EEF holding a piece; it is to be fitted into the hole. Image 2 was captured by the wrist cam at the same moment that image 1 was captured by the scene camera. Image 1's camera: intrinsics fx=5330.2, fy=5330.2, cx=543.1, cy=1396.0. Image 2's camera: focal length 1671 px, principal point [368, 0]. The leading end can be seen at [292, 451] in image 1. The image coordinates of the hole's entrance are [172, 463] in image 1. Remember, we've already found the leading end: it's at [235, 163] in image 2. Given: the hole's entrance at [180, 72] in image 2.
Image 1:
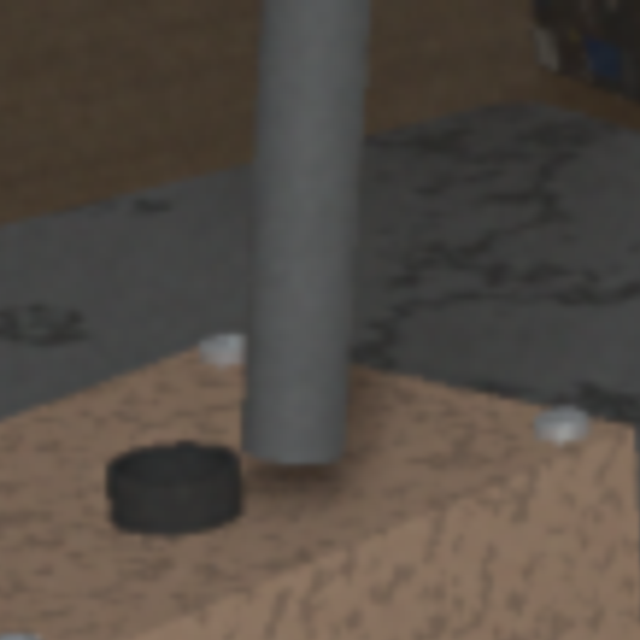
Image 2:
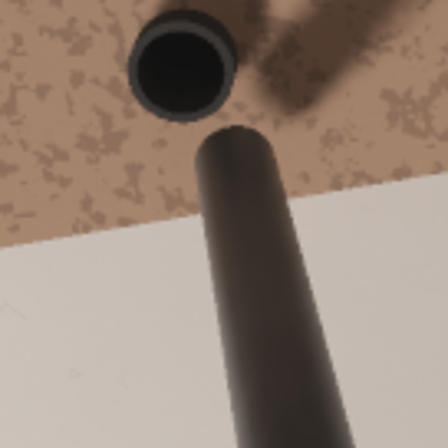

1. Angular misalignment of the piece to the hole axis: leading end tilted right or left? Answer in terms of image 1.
left

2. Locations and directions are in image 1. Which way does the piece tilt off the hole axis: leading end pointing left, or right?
left

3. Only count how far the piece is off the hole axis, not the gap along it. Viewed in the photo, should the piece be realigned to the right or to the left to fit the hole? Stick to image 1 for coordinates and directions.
Left

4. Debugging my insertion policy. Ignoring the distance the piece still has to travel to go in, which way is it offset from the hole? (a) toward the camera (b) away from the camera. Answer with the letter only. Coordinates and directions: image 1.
a

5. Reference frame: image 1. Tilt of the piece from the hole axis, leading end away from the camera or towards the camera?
towards
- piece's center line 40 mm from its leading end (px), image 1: [313, 54]
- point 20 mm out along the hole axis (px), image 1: [154, 274]
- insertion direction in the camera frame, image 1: [0.06, 0.88, 0.48]
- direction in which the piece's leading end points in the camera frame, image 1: [-0.07, 0.92, 0.39]
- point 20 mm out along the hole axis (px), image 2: [162, 128]
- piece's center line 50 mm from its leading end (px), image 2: [274, 348]
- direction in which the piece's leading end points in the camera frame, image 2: [-0.16, -0.29, 0.94]
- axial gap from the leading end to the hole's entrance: 2 mm
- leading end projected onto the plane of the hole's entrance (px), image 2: [236, 156]
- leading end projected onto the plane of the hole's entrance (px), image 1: [294, 472]
